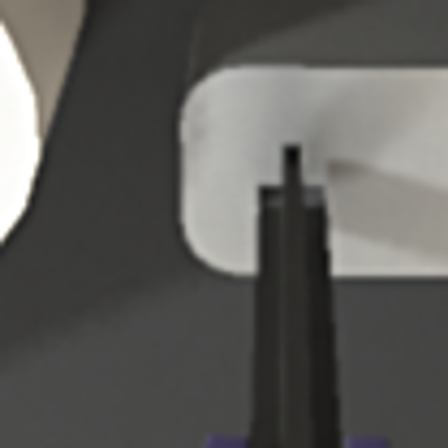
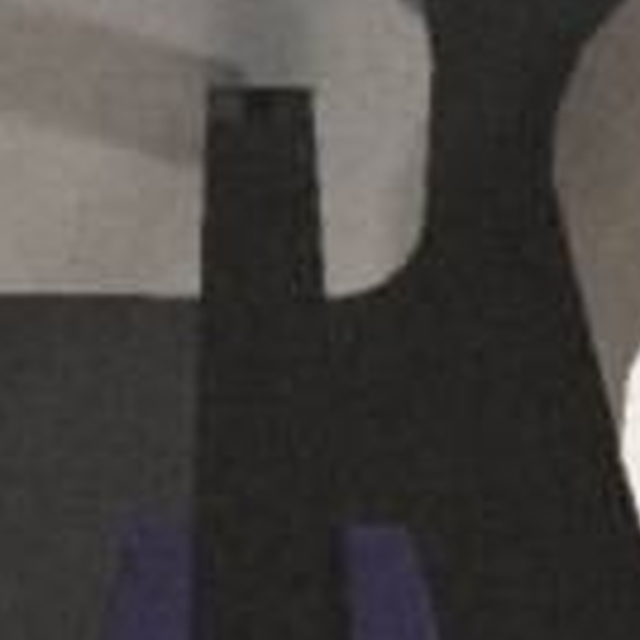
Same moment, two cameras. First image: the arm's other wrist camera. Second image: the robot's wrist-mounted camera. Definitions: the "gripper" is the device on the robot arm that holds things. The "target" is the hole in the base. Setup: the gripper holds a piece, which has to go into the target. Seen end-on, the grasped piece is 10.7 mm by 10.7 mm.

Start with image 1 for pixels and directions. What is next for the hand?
It's lined up and straight, so push it straight in.
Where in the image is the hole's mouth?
(292, 177)
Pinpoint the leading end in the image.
(292, 195)
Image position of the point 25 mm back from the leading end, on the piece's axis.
(294, 279)
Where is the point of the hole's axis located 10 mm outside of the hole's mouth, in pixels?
(293, 207)
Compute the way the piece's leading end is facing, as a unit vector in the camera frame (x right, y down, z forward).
[-0.01, -0.46, 0.89]
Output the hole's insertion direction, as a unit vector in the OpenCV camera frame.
[-0.02, -0.47, 0.88]
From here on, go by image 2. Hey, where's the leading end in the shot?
(259, 163)
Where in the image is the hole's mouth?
(258, 137)
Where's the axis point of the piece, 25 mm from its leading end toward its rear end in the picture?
(261, 294)
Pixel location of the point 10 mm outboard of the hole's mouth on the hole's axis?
(259, 183)
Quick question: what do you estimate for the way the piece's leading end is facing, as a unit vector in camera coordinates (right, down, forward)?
[-0.01, -0.46, 0.89]
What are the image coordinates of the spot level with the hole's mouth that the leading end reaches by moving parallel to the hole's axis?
(258, 136)
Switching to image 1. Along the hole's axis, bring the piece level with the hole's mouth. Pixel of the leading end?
(292, 178)
